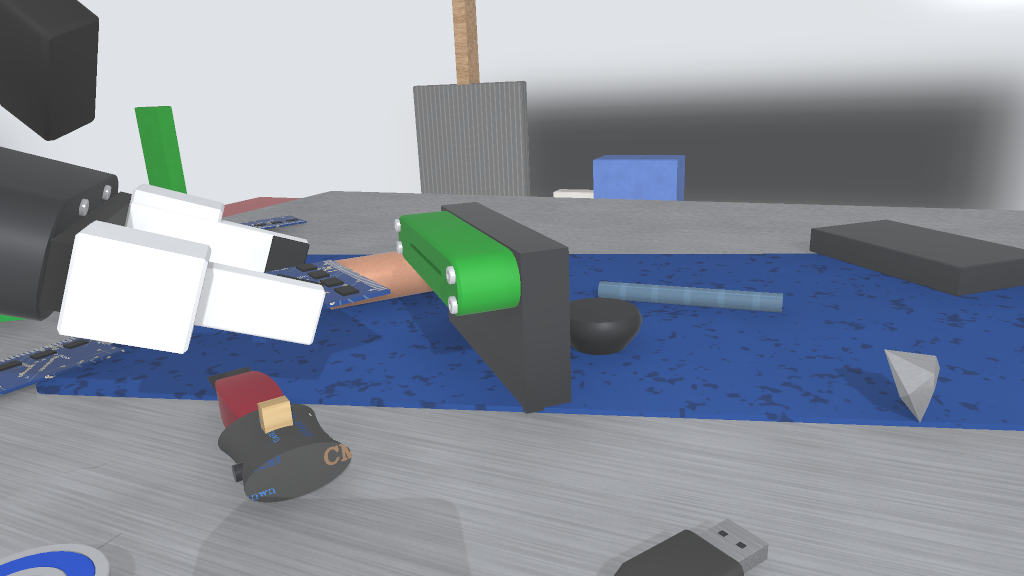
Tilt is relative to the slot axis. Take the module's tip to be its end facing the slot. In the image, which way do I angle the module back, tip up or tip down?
Tip down
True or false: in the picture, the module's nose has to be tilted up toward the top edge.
False
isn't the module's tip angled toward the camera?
no
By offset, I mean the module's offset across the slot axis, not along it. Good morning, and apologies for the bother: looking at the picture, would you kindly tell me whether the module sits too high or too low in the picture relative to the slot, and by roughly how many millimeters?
Too low, by 4 mm
